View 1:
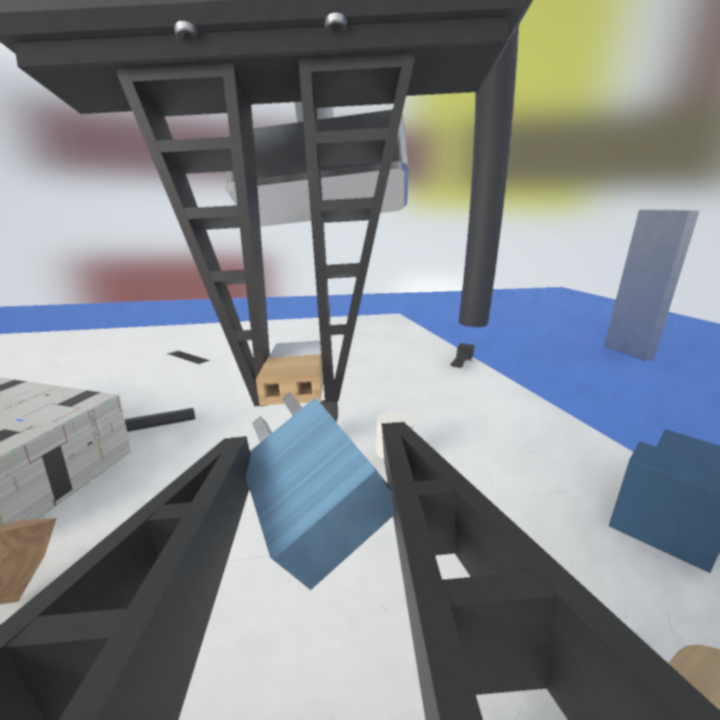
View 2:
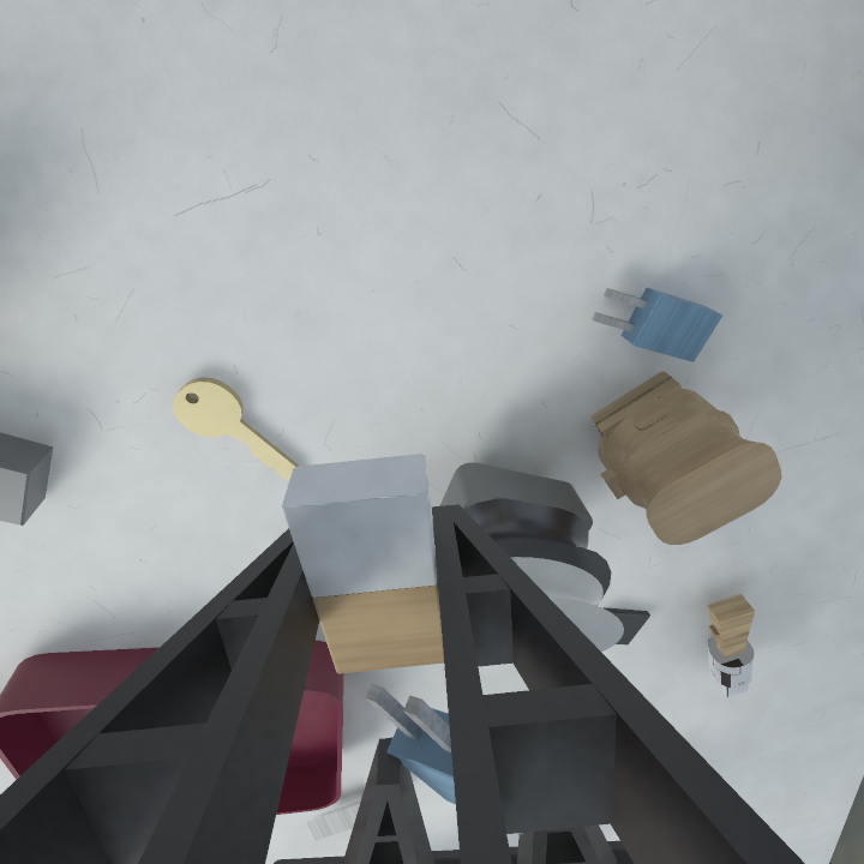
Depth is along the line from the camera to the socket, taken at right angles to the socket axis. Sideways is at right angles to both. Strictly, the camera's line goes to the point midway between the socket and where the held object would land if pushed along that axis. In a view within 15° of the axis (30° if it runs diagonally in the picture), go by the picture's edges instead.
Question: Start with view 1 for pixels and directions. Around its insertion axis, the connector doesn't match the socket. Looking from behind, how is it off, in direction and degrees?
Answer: Counter-clockwise by 30°
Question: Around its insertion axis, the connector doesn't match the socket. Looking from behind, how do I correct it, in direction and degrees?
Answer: Clockwise by 30°
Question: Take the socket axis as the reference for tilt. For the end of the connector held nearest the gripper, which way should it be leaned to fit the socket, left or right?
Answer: left
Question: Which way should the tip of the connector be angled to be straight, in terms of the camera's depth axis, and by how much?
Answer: Toward the camera, 9°
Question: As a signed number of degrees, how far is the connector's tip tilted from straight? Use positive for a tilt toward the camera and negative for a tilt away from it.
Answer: -9°
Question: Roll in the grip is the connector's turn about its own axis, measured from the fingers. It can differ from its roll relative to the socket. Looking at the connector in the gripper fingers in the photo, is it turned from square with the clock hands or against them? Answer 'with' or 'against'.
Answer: against
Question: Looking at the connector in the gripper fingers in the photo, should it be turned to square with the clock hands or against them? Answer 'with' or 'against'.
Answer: with
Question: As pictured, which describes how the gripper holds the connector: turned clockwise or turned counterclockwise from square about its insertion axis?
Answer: It's held turned counterclockwise from square.
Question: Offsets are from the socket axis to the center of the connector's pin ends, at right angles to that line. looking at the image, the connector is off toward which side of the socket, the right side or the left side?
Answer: the left side
